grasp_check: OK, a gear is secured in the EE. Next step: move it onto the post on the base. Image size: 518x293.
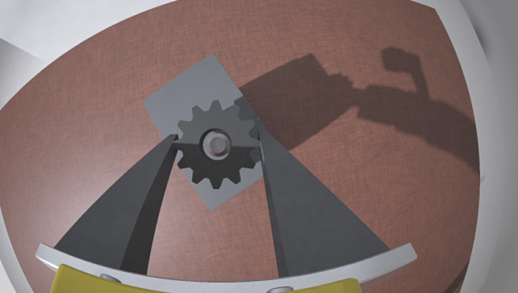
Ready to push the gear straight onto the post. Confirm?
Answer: Yes. It's lined up and straight, so slide it straight on.
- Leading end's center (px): (217, 145)
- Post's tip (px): (217, 144)
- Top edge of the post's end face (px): (217, 136)
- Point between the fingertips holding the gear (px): (217, 137)
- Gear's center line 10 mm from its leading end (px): (215, 144)
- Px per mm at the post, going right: 1.9
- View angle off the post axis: 7°
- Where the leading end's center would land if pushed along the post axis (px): (217, 145)
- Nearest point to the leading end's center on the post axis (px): (217, 144)
